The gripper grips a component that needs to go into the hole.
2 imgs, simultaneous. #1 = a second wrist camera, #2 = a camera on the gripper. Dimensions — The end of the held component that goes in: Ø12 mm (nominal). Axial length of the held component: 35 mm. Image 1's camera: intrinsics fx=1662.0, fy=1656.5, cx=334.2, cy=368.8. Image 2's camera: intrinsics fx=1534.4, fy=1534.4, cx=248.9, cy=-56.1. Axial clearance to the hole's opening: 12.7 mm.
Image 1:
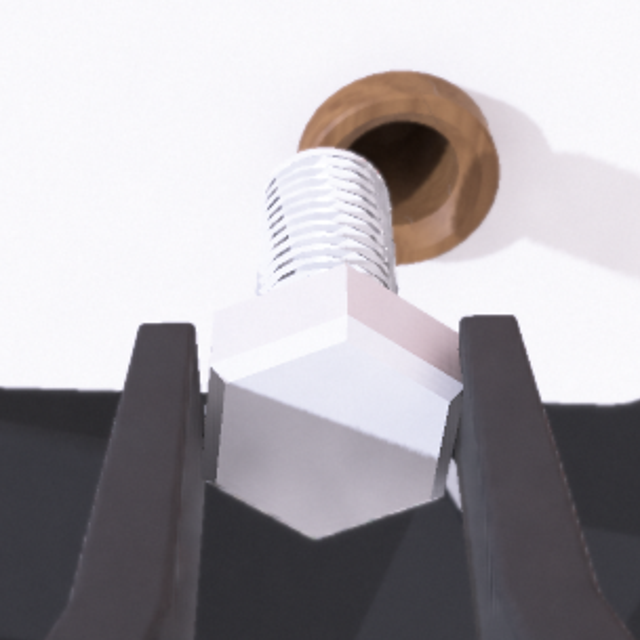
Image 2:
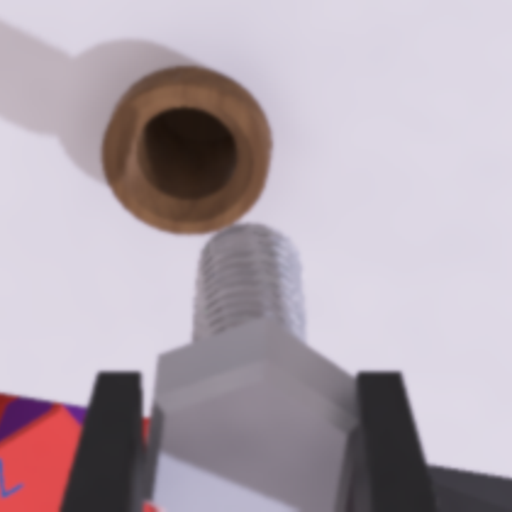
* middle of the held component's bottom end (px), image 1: (324, 201)
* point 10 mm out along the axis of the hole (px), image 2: (173, 199)
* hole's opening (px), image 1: (401, 184)

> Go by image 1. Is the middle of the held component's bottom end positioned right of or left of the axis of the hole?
left

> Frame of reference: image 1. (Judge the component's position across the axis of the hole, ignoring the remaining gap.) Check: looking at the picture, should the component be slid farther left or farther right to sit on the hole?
Farther right
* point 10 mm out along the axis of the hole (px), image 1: (415, 238)

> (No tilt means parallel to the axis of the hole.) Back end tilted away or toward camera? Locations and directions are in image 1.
toward

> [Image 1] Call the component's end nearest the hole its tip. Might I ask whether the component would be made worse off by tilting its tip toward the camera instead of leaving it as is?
No

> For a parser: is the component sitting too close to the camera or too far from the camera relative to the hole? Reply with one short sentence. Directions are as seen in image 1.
It is too close to the camera.

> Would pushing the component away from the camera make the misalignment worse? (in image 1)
No
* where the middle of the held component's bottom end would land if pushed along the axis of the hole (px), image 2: (258, 213)
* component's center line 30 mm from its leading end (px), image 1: (329, 402)
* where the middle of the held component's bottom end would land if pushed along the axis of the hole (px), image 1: (312, 133)
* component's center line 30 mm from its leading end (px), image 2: (249, 434)

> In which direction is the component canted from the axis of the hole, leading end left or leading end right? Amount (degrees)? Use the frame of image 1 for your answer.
right, 5°

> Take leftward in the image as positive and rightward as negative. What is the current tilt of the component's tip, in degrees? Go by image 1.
-5°
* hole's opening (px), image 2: (184, 161)
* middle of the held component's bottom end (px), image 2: (249, 267)
